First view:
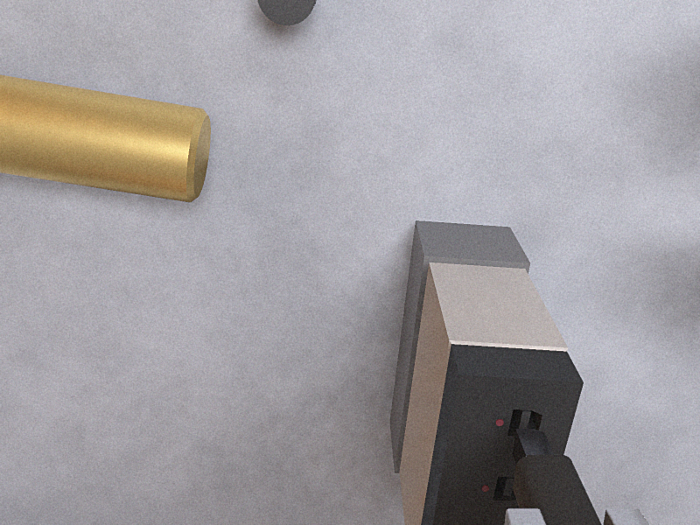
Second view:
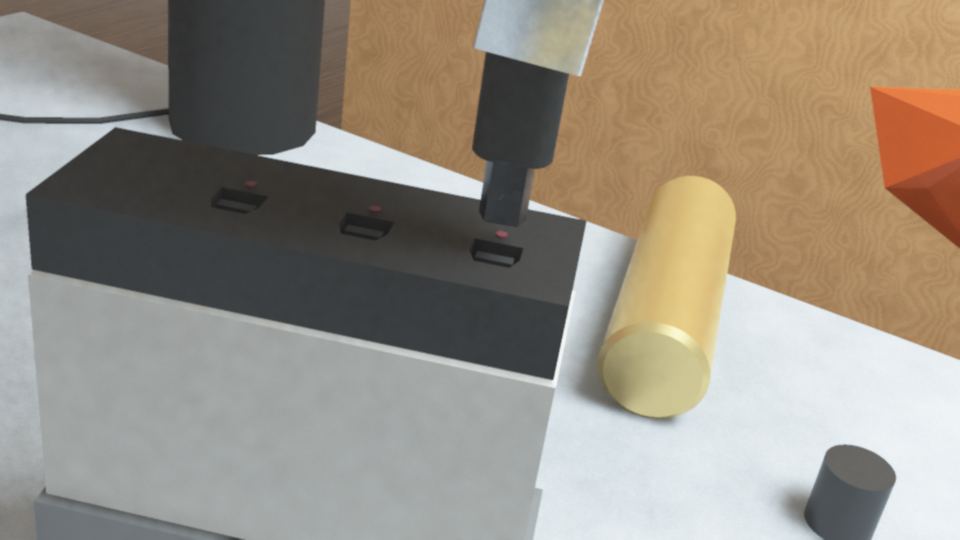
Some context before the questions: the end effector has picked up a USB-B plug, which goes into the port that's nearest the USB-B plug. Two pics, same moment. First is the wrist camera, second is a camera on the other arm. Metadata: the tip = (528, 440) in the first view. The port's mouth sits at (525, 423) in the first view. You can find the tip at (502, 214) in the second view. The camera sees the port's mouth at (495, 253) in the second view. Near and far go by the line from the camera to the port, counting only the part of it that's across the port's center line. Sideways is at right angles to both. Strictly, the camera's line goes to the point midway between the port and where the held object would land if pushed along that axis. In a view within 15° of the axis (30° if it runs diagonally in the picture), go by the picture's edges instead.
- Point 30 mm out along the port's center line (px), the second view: (522, 84)
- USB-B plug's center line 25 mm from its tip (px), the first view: (558, 516)
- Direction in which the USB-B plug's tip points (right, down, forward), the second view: [-0.14, 0.85, 0.51]
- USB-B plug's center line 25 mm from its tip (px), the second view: (526, 72)
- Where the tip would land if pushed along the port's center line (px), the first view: (521, 423)

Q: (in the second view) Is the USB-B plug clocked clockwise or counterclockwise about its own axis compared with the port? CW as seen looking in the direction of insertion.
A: Counterclockwise

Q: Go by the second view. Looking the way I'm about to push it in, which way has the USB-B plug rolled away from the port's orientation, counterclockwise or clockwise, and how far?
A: Counterclockwise, 4°.
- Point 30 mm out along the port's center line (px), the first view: (557, 510)
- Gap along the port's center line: 7 mm

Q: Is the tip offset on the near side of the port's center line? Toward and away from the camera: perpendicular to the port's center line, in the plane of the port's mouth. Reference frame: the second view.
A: No
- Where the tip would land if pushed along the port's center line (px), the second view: (496, 251)

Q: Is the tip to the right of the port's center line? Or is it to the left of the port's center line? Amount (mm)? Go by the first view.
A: Left, 1 mm

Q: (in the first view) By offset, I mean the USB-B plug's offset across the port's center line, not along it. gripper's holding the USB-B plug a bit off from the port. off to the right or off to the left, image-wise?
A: to the left
